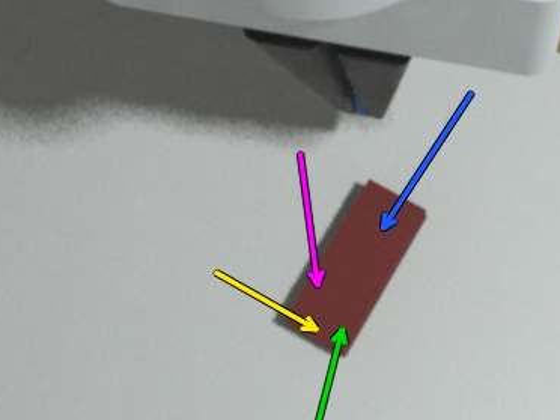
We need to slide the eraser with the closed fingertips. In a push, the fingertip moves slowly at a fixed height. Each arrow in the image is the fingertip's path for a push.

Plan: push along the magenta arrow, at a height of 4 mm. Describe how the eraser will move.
It slides, and turns counterclockwise by about 20° (seen from above).
